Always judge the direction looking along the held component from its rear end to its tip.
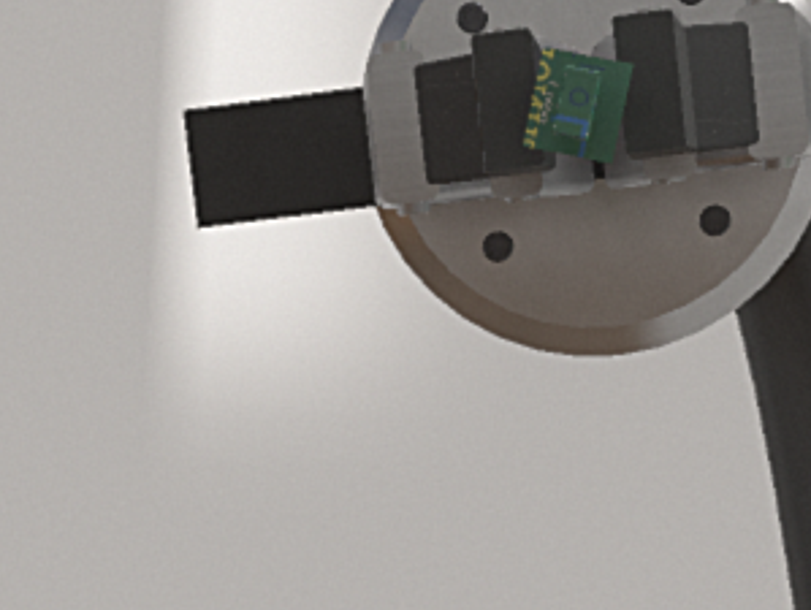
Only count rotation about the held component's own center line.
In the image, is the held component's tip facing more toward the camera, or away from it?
toward
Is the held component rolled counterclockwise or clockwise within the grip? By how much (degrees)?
counterclockwise, 18°
